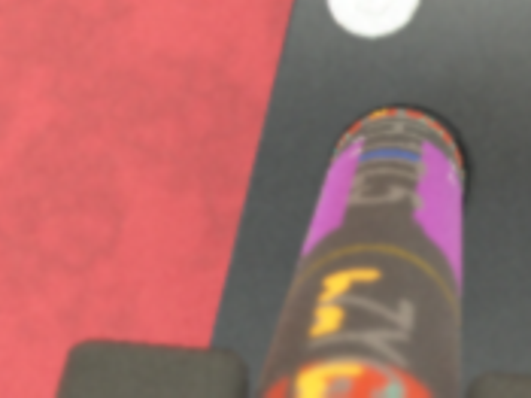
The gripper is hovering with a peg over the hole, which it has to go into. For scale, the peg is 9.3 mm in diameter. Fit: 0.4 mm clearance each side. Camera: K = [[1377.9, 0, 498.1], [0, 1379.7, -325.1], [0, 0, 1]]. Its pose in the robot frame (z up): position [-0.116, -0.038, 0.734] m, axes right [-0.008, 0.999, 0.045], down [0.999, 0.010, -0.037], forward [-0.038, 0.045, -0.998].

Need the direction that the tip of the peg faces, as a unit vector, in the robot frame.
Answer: [0.02, 0.02, -1.00]

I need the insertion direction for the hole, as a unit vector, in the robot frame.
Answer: [0.00, 0.00, -1.00]

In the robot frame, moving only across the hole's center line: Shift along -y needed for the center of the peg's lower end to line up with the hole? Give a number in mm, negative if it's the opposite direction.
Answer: -0.3

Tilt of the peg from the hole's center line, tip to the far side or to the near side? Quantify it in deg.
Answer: Far side, 1°

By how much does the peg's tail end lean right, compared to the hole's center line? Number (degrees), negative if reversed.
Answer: -1

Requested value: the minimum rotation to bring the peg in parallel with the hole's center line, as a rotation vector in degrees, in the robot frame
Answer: [-1, 1, 0]

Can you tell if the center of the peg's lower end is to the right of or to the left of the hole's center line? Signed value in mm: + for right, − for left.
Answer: -0.3
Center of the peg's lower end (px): (396, 176)
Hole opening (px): (400, 180)
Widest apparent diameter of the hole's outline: 144 px
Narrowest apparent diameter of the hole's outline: 140 px
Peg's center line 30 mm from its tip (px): (365, 364)
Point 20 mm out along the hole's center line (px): (391, 295)
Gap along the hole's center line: 1.2 mm
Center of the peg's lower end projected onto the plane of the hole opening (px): (396, 171)
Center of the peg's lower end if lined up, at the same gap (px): (399, 186)
